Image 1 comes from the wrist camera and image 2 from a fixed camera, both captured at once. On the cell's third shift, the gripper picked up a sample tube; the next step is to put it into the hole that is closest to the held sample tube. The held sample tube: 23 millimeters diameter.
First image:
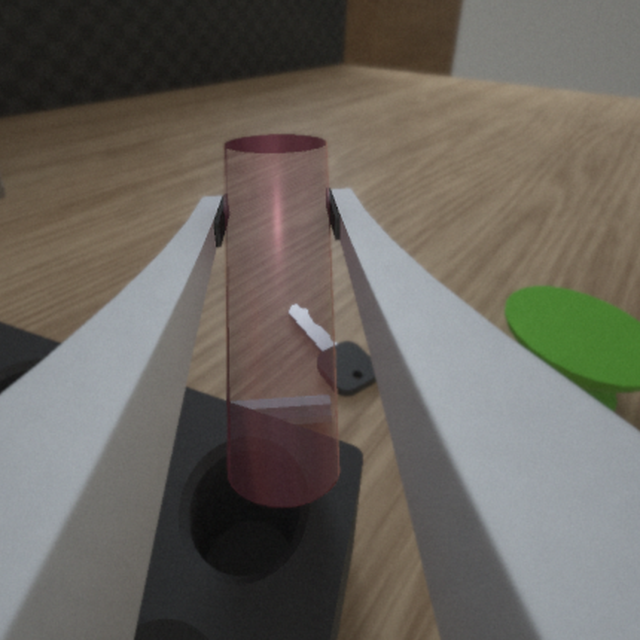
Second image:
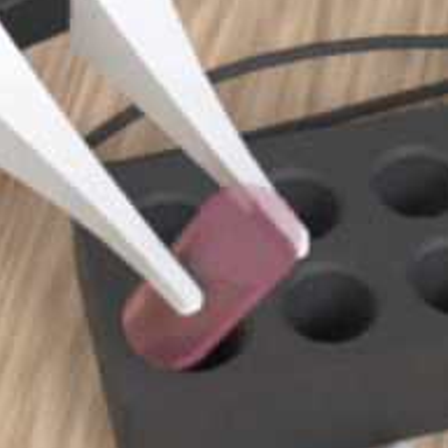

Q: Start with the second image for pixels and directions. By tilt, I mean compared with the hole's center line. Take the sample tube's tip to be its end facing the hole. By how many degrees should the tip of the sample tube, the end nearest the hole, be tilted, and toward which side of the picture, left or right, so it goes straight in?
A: 16° to the right

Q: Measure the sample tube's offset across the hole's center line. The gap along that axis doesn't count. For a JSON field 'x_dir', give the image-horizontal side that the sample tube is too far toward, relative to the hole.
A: left

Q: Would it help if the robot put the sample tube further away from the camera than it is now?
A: Yes

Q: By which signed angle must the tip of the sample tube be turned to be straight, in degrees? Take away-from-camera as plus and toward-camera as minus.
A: -24°

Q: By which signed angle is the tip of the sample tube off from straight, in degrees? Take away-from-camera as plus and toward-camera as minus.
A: +24°
